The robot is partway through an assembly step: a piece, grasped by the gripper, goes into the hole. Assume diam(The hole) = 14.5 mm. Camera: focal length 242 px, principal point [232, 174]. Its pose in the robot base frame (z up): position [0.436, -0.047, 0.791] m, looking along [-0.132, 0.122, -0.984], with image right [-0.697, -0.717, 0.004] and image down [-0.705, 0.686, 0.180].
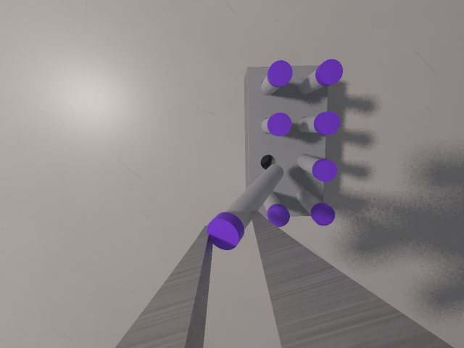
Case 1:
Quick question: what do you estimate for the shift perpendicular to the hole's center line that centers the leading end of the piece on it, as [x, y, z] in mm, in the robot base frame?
[3.0, -1.7, 0.0]
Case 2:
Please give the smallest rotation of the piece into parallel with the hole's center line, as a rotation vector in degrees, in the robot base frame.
[23, -11, 0]
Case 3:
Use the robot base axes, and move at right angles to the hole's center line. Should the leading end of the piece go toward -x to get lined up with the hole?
No
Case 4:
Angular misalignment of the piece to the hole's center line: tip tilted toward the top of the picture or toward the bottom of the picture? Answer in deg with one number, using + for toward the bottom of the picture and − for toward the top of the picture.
-8.2
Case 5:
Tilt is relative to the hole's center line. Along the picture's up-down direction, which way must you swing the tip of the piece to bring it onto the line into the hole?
Downward
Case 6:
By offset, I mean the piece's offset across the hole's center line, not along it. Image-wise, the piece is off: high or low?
Low
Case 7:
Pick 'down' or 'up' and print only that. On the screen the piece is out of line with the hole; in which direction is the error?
down
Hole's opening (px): [268, 162]
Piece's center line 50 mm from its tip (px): [256, 195]
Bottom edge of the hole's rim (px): [268, 169]
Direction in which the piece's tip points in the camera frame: [0.41, -0.30, 0.86]
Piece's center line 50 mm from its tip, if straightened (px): [290, 186]
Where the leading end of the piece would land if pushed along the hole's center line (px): [268, 165]
